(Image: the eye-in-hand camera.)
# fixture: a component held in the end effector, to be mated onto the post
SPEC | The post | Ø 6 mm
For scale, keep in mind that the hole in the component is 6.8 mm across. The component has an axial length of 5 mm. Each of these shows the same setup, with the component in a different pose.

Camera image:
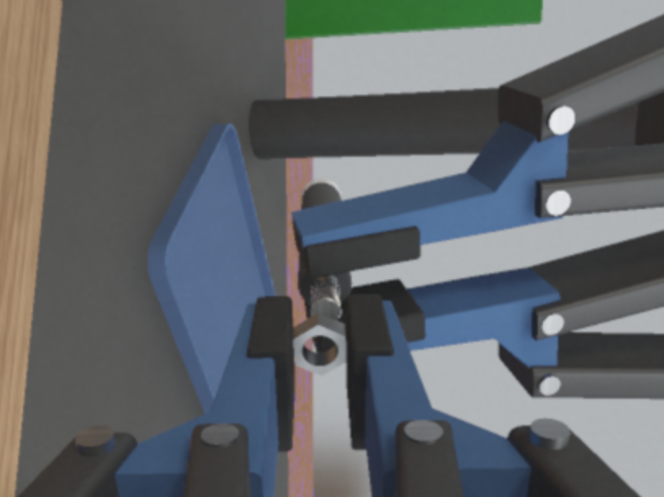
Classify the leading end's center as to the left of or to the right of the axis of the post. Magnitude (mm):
1.3 mm left

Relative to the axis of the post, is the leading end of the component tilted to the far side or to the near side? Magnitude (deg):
3° to the near side

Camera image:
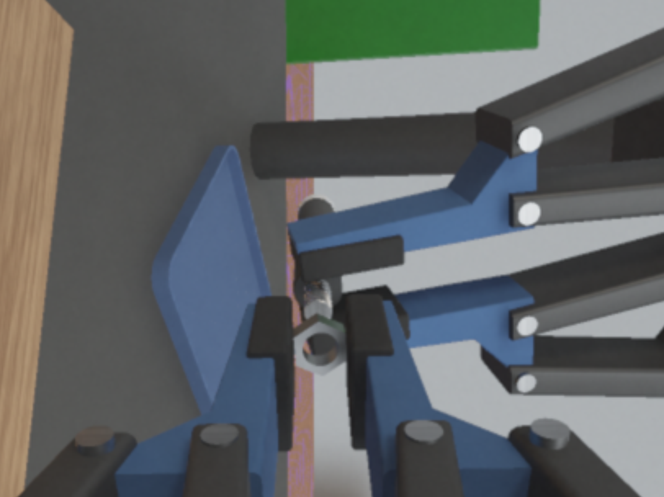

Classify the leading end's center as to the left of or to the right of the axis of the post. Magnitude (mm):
0.0 mm

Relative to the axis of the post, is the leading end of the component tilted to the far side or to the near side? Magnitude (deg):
4° to the far side

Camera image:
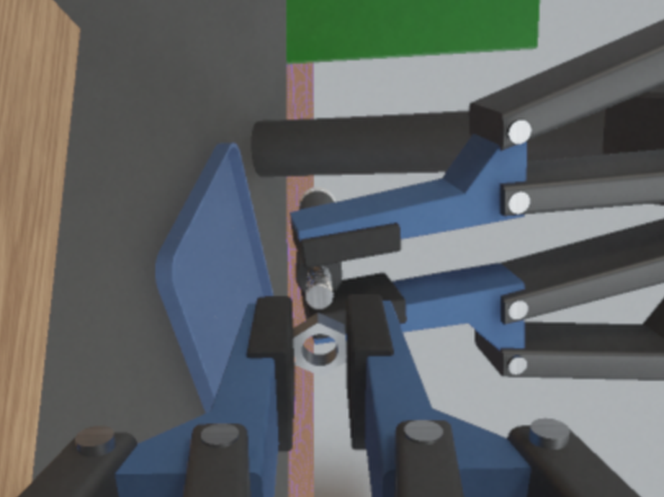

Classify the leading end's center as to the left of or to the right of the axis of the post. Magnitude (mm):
0.0 mm

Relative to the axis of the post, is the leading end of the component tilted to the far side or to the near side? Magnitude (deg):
0°
